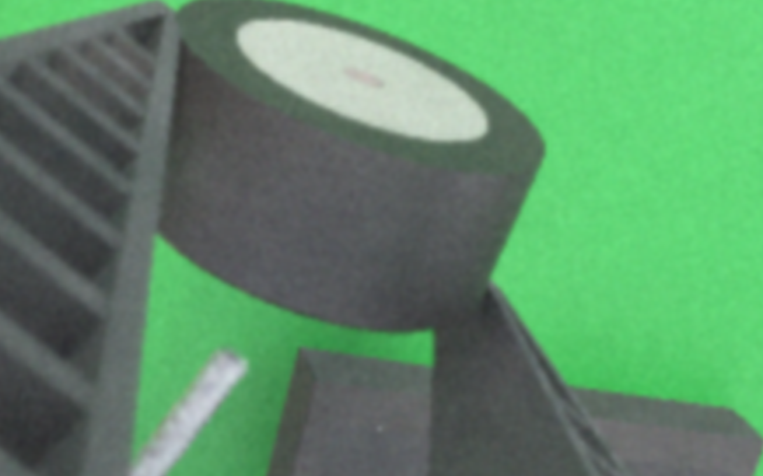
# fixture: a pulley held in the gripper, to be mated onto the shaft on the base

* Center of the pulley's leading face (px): [302, 233]
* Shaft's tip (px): [237, 352]
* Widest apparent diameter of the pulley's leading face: 378 px
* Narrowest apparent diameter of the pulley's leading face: 149 px
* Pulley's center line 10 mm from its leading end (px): [343, 129]
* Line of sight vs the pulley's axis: 67.1°
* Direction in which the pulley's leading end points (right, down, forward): [-0.34, 0.86, 0.40]
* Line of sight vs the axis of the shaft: 77.0°
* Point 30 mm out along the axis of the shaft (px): [438, 88]
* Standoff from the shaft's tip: 13.3 mm
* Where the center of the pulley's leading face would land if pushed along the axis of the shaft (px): [210, 355]
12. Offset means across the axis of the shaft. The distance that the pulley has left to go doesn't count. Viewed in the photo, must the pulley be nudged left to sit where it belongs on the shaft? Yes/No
No
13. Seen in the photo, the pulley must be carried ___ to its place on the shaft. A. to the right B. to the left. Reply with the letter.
A
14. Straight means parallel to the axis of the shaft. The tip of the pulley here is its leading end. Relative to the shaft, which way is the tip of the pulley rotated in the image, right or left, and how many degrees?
Right, 14.4 degrees
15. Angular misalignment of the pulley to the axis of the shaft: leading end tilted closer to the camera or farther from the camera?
Farther
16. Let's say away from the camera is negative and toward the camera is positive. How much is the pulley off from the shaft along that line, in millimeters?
+6.9 mm
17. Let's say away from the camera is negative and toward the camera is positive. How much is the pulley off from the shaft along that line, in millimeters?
+6.9 mm
